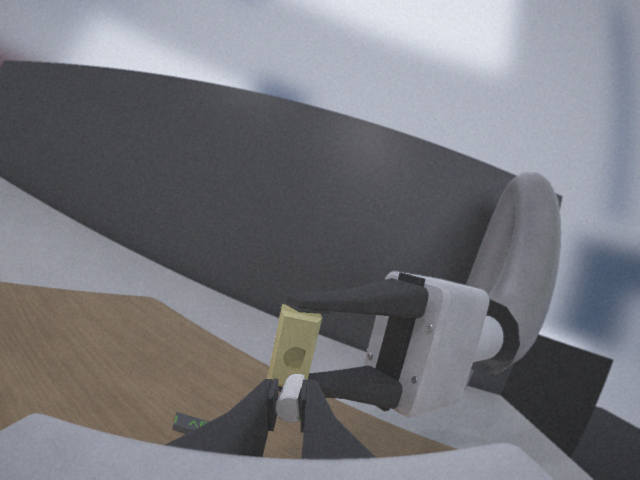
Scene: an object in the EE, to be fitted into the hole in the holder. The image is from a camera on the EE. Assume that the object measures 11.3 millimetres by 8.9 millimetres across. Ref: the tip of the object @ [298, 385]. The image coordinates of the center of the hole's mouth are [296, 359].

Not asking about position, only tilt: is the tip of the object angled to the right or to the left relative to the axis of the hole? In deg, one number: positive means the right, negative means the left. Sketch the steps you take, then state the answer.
Tip at [298, 385]
20 mm back along its center line: [292, 403]
If it were straight, that would be at [298, 406]
The difference has a component of 6.6 px to the left
At about 2.66 px/mm, that's 6.6 / 2.66 = 2.5 mm
Its tail end leans asin(2.5 / 20) = 7° that way, so its tip points to the right
=> +7

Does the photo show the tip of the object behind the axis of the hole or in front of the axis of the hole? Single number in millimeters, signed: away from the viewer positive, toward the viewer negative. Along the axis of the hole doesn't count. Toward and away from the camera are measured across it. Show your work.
Tip at [298, 385], hole at [296, 359]
Gap along the axis ≈ 14.3 mm
Pushed straight in, it lands at [297, 373]
Its miss has a component of 14.0 px away from the viewer
Scale that way ≈ 1.96 px/mm
Offset = 14.0 / 1.96 = 7.1 mm
=> +7.1

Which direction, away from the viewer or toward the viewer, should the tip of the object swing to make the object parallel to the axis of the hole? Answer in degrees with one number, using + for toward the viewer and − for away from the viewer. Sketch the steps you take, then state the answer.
Tip at [298, 385]
20 mm back along its center line: [292, 403]
If it were straight, that would be at [298, 406]
The difference has a component of 3.1 px toward the viewer
At about 2.27 px/mm, that's 3.1 / 2.27 = 1.4 mm
Its tail end leans asin(1.4 / 20) = 4° that way, so its tip points away from the viewer
=> +4

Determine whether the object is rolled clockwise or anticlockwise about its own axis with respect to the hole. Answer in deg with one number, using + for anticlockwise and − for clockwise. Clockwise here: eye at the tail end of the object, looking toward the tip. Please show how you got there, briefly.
Across its tip, its midline runs from [289, 385] to [306, 385]
Matched to the hole, that would run from [289, 383] to [306, 387]
So it's rolled about 17° anticlockwise
=> +17
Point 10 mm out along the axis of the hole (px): [296, 366]
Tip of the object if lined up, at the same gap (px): [296, 370]
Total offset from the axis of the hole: 7.1 mm
